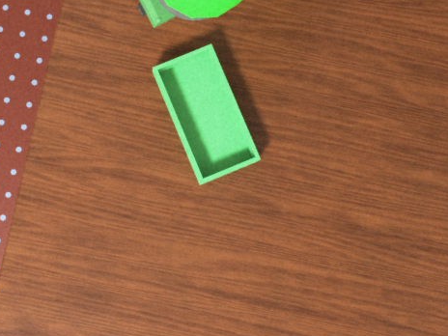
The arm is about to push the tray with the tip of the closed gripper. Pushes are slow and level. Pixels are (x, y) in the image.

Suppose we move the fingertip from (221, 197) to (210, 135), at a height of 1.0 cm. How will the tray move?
It slides along with almost no turn.
